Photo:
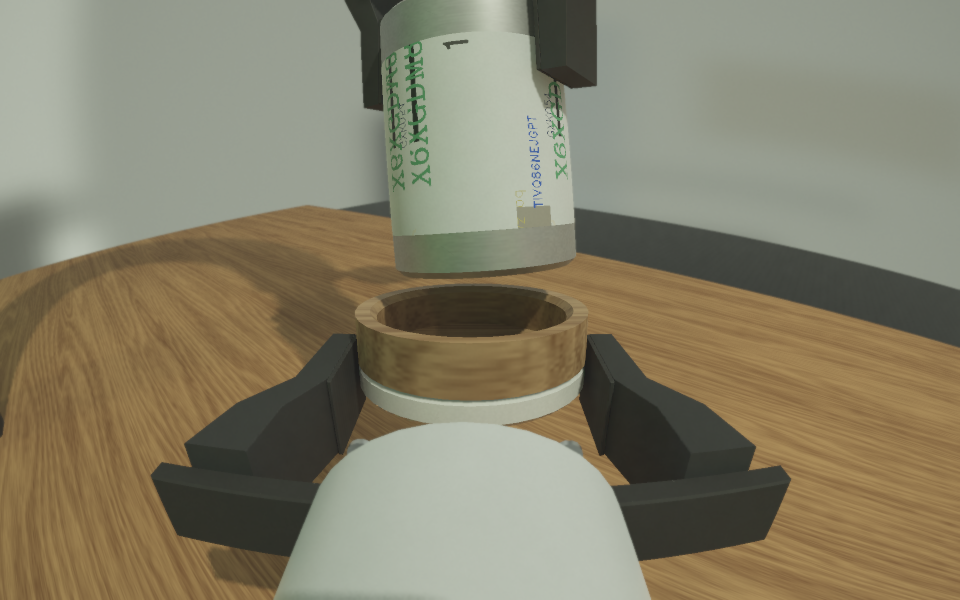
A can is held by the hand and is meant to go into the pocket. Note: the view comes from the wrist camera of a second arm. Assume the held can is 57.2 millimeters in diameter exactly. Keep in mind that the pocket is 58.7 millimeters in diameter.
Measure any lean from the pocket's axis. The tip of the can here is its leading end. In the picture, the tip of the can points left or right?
right
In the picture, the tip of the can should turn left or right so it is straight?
left
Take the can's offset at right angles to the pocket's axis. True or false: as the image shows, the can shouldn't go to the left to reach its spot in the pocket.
False
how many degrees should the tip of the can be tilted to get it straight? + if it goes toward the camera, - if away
-3°
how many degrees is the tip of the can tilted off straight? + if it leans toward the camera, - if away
+3°
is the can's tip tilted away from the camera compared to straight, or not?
no
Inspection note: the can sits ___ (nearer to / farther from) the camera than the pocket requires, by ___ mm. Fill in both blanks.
Farther from, 7.0 mm
